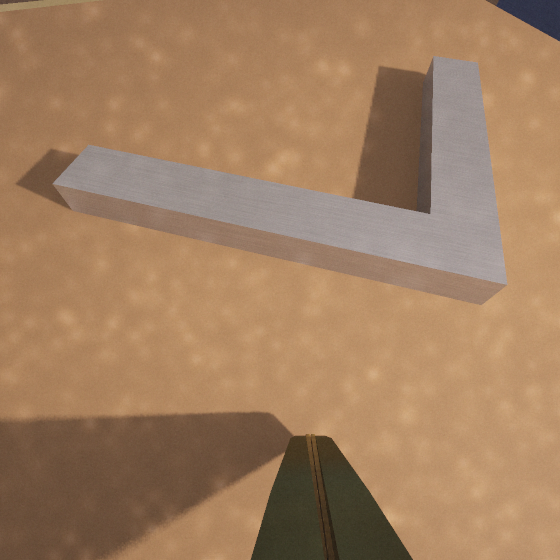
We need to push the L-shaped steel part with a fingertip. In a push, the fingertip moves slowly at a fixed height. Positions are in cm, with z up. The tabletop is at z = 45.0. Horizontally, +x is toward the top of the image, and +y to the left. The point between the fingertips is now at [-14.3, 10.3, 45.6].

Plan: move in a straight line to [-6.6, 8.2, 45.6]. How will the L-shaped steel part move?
It slides along with almost no turn.

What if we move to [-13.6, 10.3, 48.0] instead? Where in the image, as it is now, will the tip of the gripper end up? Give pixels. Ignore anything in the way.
[320, 395]
